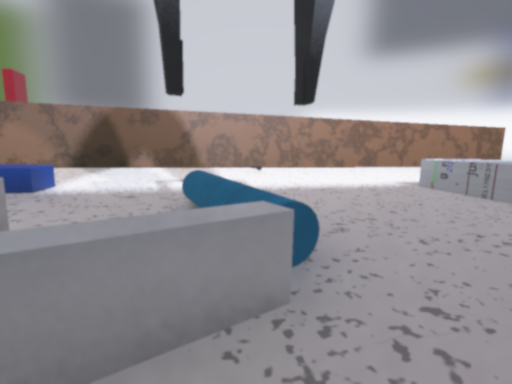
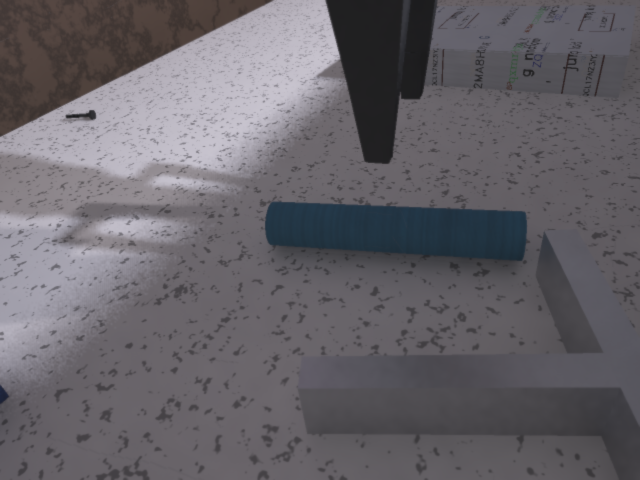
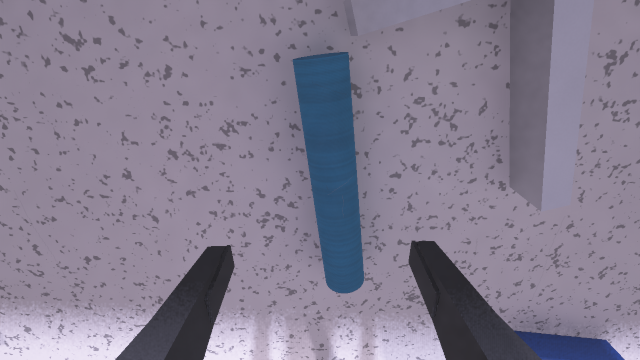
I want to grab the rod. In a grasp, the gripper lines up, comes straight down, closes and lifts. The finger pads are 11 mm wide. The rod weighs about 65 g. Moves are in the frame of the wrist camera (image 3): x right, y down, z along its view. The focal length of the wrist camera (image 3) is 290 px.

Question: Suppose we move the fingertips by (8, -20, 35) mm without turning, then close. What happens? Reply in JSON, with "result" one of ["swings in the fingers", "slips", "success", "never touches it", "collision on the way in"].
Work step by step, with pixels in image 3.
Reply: Open fingertips: (270, 198) and (404, 194)
Their height above the table: 31 mm
Way in: clear.
Between the pads: nothing. They close 5 mm short of it.
Answer: {"result": "never touches it"}

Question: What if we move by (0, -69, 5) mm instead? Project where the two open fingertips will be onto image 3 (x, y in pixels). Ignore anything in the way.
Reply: (236, 76) and (405, 72)

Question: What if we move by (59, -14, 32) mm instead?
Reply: (373, 210) and (510, 206)

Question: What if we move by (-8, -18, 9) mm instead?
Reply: (221, 205) and (384, 201)

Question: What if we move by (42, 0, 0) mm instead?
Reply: (344, 255) and (520, 251)

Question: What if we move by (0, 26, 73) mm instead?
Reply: (267, 265) and (373, 263)

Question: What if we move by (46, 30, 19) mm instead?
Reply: (349, 312) and (500, 309)
